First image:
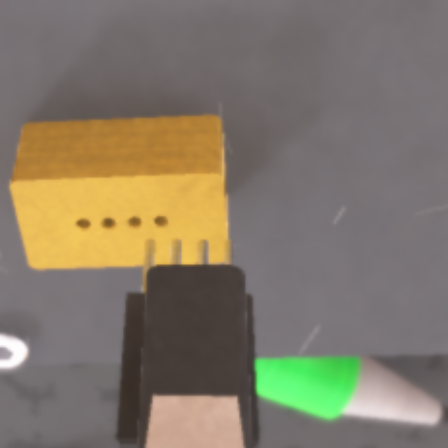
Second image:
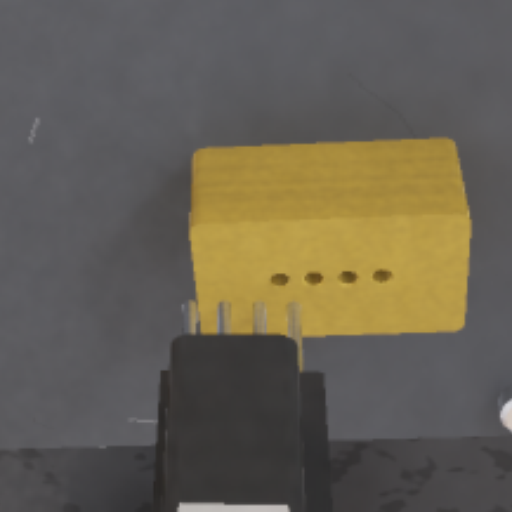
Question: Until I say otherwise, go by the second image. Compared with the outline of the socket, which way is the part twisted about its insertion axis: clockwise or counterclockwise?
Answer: It's twisted clockwise.
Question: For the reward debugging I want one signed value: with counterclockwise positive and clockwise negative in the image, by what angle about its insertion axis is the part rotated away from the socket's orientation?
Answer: -4°
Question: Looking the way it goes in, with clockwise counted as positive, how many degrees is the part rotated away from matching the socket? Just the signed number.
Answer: +4
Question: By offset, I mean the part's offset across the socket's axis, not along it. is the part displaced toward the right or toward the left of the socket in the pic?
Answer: toward the left
